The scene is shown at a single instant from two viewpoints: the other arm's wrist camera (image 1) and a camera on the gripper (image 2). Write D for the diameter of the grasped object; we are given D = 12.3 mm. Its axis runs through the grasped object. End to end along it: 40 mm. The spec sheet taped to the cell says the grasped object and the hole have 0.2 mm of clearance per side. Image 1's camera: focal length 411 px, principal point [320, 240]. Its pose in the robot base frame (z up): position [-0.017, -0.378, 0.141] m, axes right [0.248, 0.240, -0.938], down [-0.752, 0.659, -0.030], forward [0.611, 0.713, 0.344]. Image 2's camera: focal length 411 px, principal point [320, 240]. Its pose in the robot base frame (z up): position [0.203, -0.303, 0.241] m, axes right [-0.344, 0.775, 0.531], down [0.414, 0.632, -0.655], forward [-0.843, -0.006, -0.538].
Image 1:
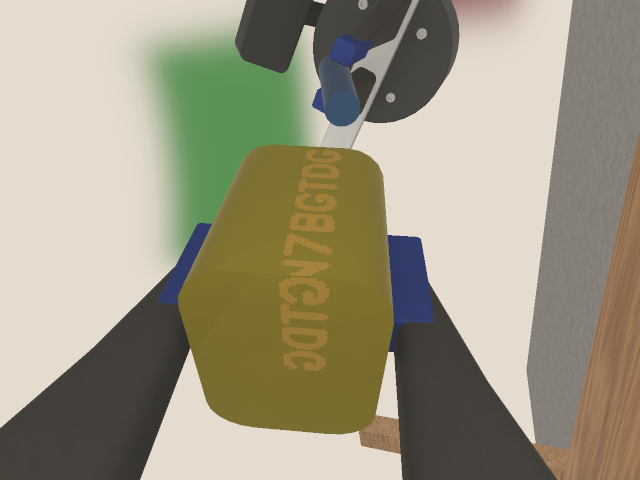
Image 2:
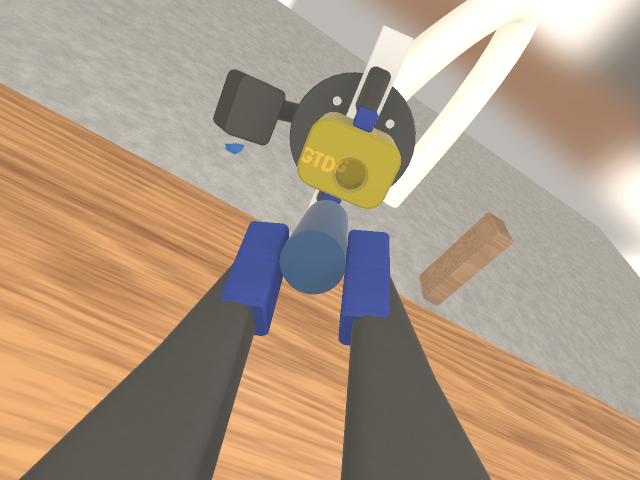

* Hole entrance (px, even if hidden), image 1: [326, 236]
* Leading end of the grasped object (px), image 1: [342, 109]
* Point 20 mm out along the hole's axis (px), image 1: [331, 189]
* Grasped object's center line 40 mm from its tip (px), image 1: [333, 69]
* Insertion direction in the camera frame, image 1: [-0.08, 0.63, -0.77]
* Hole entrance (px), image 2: [350, 175]
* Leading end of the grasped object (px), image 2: [326, 221]
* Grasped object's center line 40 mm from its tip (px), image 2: [312, 263]
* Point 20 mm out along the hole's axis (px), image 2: [348, 187]
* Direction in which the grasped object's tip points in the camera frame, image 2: [0.08, -0.23, 0.97]
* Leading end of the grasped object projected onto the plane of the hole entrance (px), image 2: [338, 173]
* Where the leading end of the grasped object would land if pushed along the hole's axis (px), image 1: [331, 219]
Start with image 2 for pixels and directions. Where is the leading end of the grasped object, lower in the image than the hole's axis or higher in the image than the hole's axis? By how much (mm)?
Higher, 0.9 mm
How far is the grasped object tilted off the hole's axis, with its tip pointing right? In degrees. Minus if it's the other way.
-1
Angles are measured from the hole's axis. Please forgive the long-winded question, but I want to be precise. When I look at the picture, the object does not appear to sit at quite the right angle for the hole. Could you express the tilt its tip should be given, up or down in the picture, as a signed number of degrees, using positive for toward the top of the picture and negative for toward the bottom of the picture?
+8°
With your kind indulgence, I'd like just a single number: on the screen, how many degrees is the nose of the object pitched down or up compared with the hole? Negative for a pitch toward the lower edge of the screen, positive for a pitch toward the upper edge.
-8°
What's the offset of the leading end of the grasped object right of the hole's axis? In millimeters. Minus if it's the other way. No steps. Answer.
-4.8
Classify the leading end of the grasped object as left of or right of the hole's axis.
Left
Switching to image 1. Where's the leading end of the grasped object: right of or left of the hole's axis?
Right
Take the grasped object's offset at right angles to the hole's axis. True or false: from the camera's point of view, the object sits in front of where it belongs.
True
